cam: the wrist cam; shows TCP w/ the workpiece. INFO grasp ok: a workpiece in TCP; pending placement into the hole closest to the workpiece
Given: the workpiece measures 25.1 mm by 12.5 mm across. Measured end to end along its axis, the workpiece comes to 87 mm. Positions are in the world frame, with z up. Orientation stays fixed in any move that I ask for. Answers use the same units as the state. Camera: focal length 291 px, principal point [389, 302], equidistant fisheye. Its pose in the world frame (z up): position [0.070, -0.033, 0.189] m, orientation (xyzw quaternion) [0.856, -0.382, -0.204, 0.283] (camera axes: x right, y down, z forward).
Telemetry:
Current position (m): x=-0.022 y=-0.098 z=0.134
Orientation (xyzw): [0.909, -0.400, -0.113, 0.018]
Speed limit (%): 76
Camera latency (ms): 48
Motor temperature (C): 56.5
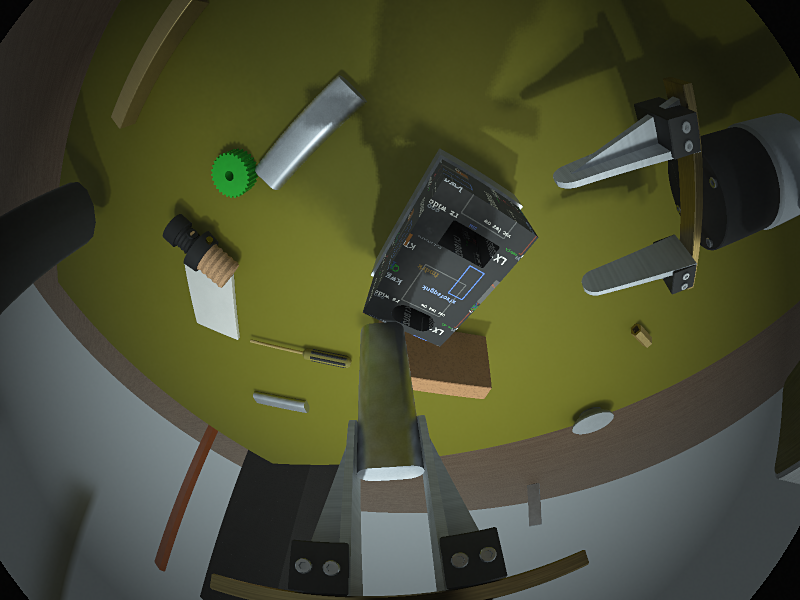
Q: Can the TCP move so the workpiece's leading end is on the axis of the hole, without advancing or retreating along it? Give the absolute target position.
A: x=-0.010 y=-0.110 z=0.134
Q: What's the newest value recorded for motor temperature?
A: 56.5 C
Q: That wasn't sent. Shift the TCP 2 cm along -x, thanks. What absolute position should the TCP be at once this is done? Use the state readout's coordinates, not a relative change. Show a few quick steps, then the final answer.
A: Now at x=-0.022 y=-0.098 z=0.134
Move by x=-0.020 y=0.000 z=0.000
x: -0.022 - 0.020 = -0.042
y: -0.098 + 0.000 = -0.098
z: 0.134 + 0.000 = 0.134
=> x=-0.042 y=-0.098 z=0.134
